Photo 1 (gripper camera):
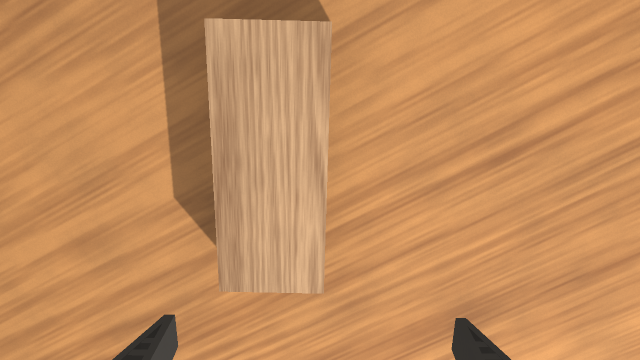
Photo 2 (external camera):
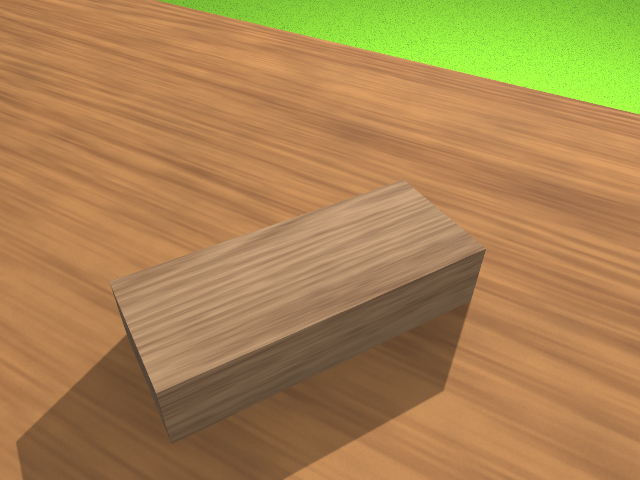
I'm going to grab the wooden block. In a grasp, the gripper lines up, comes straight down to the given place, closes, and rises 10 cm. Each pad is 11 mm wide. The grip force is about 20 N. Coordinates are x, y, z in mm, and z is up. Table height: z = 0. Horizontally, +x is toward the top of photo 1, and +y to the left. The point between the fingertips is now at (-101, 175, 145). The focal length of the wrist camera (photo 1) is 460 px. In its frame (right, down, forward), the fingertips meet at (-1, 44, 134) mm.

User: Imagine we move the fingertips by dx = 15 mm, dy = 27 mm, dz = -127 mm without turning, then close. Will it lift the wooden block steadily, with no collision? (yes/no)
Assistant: yes

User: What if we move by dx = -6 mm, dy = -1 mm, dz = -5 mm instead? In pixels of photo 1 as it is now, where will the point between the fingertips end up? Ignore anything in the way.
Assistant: (319, 337)

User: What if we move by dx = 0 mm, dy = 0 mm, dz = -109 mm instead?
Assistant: (317, 197)

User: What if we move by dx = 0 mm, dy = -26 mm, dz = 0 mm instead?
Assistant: (403, 332)

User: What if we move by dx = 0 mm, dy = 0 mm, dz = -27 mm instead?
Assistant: (315, 282)

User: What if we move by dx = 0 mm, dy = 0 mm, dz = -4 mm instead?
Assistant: (315, 324)

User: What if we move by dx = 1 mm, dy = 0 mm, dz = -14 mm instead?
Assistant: (317, 301)

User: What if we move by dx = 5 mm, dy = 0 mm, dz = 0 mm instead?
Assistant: (315, 318)
